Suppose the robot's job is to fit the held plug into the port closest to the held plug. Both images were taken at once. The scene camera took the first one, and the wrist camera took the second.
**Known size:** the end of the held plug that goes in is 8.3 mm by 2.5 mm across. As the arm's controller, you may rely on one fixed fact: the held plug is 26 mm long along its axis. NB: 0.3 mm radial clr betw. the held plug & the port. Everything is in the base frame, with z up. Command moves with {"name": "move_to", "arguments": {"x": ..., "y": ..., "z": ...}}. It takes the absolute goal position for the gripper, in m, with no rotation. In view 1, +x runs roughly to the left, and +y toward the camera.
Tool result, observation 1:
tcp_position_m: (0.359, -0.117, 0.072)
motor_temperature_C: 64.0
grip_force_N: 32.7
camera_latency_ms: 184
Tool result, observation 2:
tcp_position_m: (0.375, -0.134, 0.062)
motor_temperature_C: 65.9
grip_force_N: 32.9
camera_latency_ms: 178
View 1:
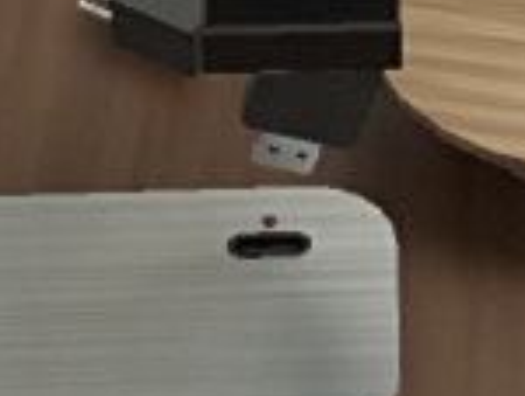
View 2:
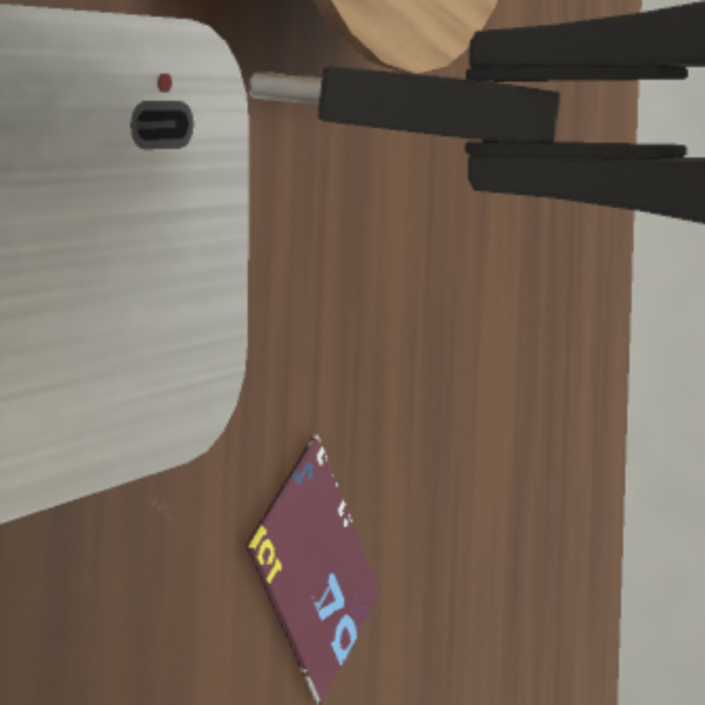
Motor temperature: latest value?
65.9 C

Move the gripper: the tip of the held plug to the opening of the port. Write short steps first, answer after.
Now at (0.375, -0.134, 0.062)
Move by (0.002, 0.004, -0.010)
x: 0.375 + 0.002 = 0.377
y: -0.134 + 0.004 = -0.130
z: 0.062 - 0.010 = 0.052
So: {"name": "move_to", "arguments": {"x": 0.377, "y": -0.130, "z": 0.052}}

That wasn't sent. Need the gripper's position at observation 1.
(0.359, -0.117, 0.072)

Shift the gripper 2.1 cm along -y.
{"name": "move_to", "arguments": {"x": 0.375, "y": -0.155, "z": 0.062}}
